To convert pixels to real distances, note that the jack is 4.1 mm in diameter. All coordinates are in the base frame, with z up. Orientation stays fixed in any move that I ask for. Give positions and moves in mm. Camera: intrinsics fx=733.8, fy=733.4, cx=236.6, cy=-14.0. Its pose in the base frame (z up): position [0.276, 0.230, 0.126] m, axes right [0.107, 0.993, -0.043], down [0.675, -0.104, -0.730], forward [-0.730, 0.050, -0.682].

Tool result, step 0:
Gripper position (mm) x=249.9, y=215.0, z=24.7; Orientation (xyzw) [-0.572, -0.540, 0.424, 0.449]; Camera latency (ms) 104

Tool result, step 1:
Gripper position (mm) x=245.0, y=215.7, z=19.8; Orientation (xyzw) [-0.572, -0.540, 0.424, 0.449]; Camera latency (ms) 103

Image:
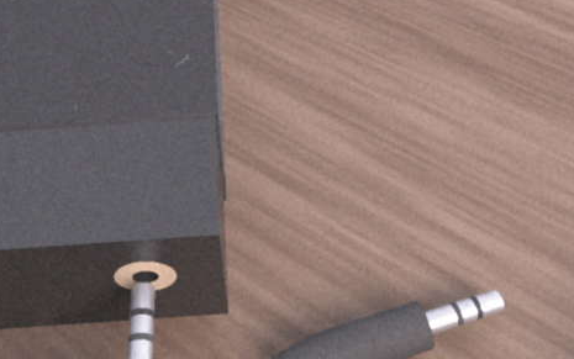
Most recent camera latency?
103 ms

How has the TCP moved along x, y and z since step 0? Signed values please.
x=-4.9, y=0.7, z=-4.9
